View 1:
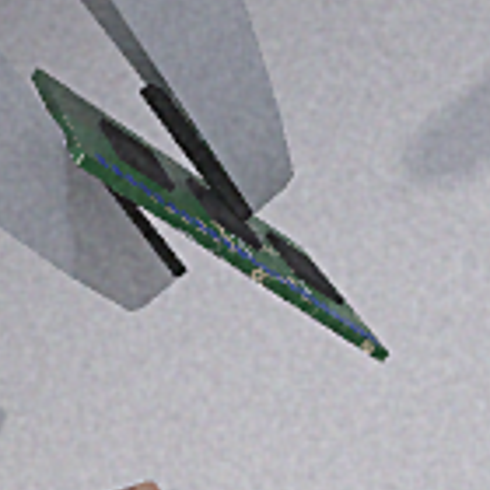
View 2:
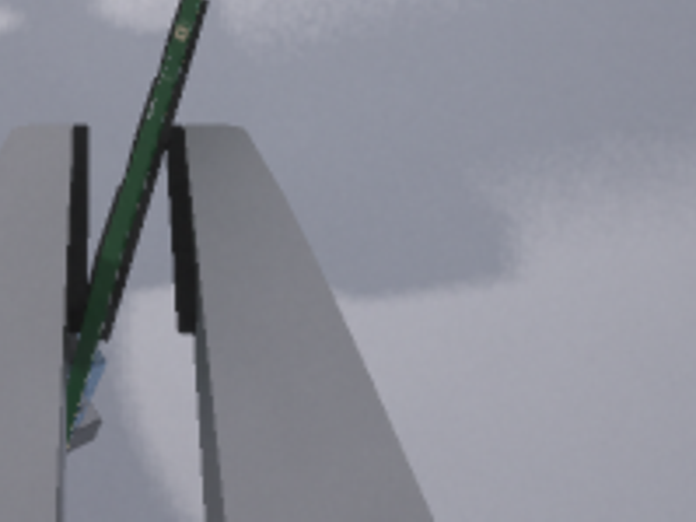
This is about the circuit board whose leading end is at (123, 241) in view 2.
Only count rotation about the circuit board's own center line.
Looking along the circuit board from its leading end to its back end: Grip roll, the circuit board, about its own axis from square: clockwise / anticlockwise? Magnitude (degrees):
18° anticlockwise

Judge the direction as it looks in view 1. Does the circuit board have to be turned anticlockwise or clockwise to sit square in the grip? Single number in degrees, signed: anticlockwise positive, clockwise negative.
-18

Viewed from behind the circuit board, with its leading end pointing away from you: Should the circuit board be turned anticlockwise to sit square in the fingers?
Yes

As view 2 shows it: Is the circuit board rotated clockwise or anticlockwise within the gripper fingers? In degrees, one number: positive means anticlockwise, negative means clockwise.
-18
